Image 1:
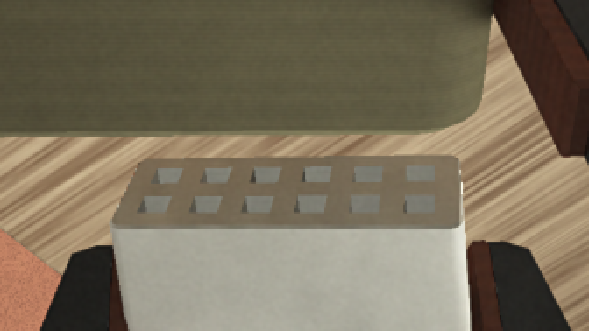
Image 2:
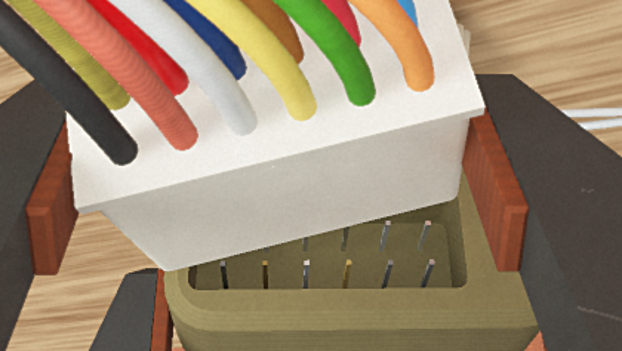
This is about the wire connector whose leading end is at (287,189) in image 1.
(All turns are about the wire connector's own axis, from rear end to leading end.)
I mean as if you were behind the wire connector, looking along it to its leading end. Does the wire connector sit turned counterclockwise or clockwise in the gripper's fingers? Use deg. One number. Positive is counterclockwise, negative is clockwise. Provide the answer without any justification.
12
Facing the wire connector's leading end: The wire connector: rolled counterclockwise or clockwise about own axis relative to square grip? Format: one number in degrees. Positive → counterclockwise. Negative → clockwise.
-12
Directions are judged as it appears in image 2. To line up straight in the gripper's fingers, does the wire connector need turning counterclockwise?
No
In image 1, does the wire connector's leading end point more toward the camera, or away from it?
Toward
